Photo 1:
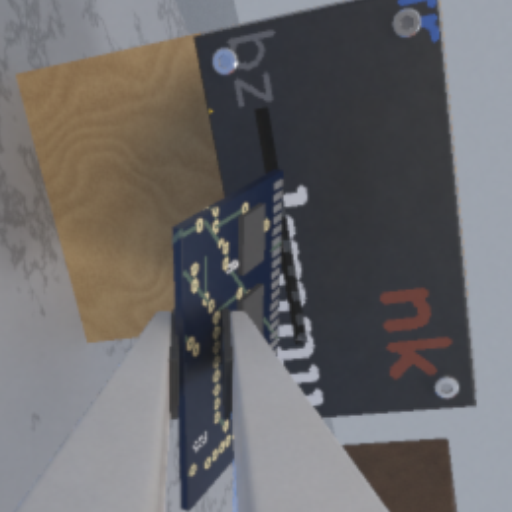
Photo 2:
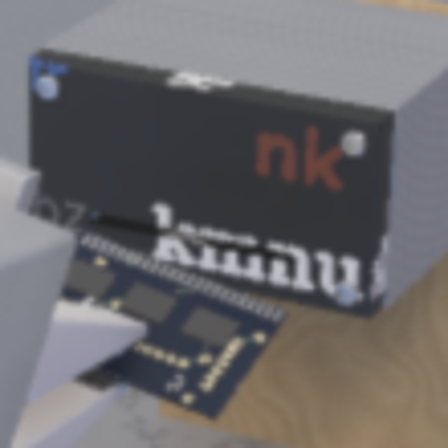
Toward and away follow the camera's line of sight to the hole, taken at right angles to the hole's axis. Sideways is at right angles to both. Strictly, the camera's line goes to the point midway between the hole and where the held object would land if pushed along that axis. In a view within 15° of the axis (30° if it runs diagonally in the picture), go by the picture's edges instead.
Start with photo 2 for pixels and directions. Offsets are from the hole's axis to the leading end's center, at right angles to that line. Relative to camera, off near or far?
Near
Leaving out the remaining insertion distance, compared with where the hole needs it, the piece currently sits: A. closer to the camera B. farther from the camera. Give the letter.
A
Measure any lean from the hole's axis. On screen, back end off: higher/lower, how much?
Lower, 10°
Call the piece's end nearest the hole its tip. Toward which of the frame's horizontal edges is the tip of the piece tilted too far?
Toward the top edge
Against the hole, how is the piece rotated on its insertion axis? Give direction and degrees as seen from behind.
Clockwise 12°
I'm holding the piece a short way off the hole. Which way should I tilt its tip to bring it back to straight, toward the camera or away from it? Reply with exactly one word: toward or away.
away
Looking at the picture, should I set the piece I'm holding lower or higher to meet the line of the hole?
higher
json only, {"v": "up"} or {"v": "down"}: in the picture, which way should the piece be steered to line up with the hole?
{"v": "up"}
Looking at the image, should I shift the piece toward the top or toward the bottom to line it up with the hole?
Shift it toward the top of the image.
